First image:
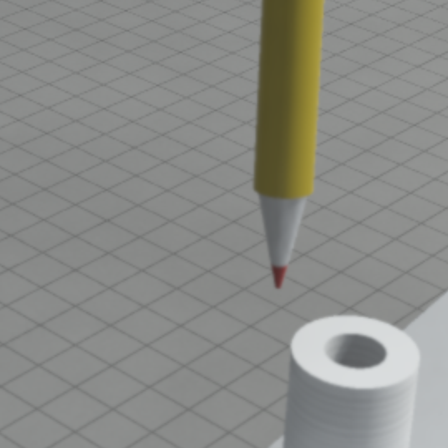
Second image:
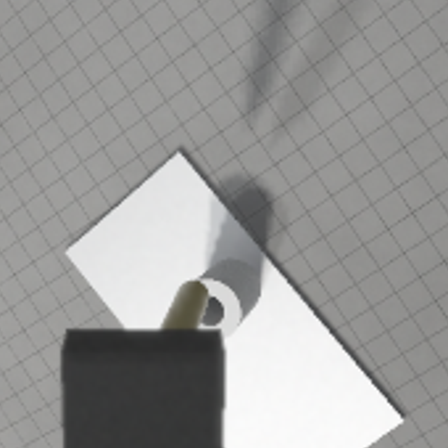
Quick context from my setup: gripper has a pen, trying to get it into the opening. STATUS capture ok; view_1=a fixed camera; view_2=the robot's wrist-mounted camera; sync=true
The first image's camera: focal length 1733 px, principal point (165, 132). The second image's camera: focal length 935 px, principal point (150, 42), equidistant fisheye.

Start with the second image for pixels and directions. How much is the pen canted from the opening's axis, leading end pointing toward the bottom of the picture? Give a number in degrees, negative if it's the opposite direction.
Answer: -2

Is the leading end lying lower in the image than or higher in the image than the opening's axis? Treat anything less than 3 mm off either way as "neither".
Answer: higher

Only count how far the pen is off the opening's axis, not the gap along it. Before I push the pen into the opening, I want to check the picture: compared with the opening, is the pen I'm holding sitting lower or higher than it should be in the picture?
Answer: higher

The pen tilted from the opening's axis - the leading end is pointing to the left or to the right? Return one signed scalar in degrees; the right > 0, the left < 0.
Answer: -10

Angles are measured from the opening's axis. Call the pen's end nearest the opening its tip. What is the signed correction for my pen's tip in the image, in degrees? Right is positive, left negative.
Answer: 10°
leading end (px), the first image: (278, 287)
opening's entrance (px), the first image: (355, 350)
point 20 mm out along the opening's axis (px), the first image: (368, 226)
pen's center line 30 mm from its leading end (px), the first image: (289, 73)
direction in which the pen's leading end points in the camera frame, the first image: [-0.03, 0.96, 0.29]
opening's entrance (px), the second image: (208, 311)
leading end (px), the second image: (199, 279)
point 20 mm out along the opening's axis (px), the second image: (187, 332)
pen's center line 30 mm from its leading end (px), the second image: (184, 316)
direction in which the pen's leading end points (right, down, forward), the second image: [0.17, -0.03, 0.99]
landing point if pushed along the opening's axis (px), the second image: (211, 269)
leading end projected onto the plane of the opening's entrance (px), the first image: (272, 356)

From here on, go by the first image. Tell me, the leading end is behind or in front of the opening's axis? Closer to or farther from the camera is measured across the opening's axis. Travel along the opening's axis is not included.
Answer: in front

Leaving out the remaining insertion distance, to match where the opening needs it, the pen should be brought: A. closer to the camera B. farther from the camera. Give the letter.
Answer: B
